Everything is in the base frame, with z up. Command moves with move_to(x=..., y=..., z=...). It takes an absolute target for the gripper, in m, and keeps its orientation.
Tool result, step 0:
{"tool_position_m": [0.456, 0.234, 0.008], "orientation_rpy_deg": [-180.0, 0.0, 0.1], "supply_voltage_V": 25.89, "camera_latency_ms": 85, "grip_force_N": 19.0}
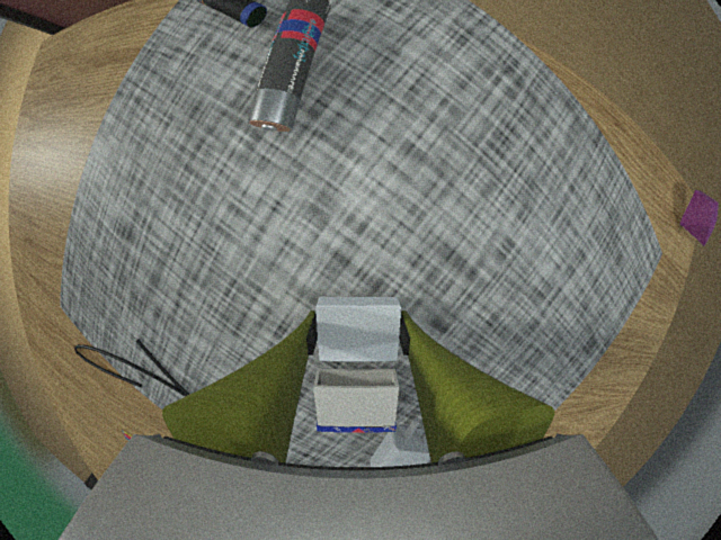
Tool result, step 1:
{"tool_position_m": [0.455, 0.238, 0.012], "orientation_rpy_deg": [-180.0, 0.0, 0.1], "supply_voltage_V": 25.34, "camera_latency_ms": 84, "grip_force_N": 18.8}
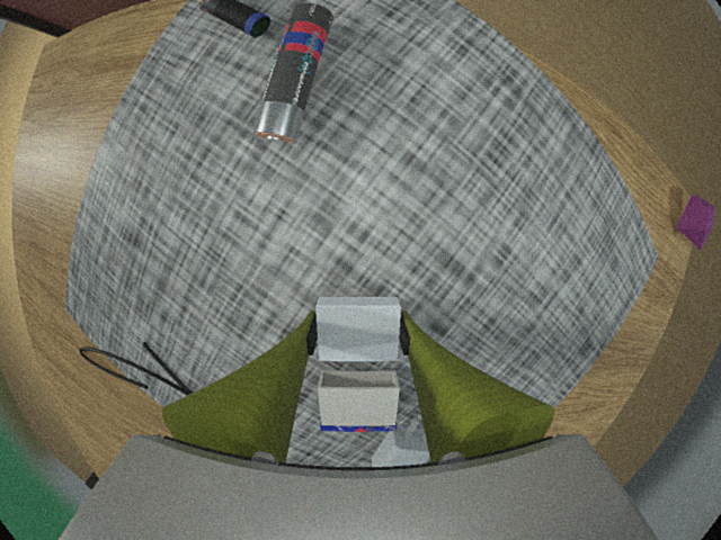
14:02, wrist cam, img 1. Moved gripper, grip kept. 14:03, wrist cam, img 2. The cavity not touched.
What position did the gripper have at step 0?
[0.456, 0.234, 0.008]
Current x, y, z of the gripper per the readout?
[0.455, 0.238, 0.012]
